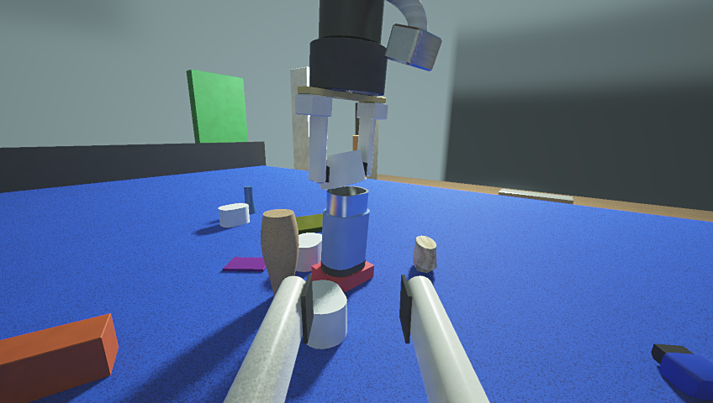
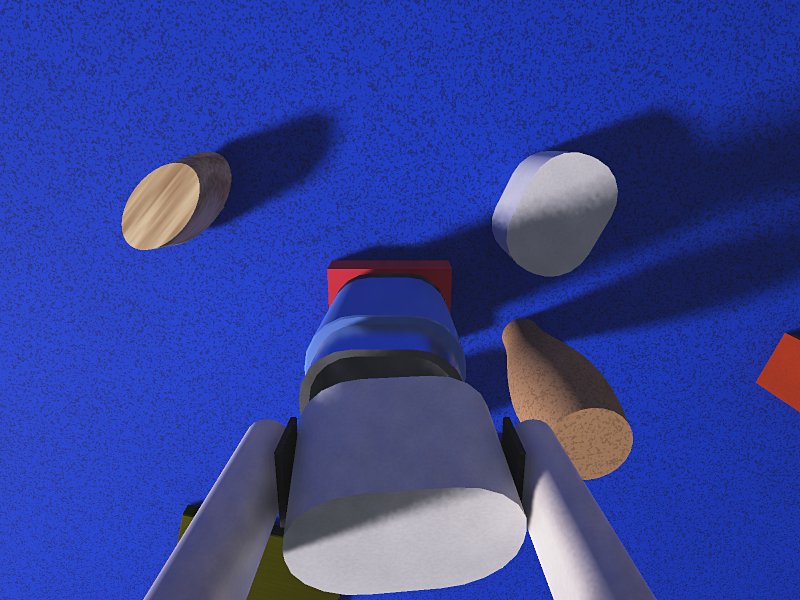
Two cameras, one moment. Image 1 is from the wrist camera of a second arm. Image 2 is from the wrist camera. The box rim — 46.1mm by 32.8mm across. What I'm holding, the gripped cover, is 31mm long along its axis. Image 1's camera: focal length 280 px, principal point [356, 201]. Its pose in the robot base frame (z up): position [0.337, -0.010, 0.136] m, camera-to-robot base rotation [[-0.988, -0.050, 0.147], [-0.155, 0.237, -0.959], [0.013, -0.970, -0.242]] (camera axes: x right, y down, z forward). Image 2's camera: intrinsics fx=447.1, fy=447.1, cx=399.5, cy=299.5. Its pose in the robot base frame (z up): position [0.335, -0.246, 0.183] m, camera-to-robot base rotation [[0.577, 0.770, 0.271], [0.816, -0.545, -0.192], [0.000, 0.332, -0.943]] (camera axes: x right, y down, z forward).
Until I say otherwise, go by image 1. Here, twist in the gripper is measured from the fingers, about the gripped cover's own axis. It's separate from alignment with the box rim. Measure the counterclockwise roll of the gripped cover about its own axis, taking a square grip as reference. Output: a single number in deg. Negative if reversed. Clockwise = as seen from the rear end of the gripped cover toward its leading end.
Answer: -1

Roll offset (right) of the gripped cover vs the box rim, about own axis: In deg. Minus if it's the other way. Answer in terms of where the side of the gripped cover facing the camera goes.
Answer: 0

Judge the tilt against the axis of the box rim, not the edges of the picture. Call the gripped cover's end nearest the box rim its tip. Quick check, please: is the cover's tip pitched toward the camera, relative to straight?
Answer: Yes

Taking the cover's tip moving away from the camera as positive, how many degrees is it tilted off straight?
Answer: -9°

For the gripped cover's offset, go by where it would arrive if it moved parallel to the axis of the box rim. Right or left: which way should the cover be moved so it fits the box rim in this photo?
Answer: right

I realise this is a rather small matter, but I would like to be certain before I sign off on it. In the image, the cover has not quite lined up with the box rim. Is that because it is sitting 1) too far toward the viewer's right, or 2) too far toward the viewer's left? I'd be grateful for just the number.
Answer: 2

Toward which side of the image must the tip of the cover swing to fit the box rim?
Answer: Left

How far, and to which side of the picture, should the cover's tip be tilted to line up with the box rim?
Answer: 15° to the left

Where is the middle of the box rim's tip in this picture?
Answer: [348, 190]

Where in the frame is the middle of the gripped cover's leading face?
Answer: [343, 184]

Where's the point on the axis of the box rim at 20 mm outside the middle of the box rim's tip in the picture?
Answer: [349, 171]

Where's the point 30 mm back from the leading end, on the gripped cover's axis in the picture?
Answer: [337, 155]

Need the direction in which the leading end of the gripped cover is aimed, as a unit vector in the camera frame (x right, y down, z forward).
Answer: [0.20, 0.97, 0.15]

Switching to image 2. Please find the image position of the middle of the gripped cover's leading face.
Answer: [395, 428]

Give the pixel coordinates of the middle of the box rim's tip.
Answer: [382, 405]

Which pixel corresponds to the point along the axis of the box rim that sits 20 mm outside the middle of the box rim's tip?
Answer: [379, 446]

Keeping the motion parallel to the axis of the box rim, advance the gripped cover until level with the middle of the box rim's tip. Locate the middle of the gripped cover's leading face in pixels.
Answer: [395, 416]

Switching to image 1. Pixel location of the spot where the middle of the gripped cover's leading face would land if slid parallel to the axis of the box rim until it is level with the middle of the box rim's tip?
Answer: [343, 190]
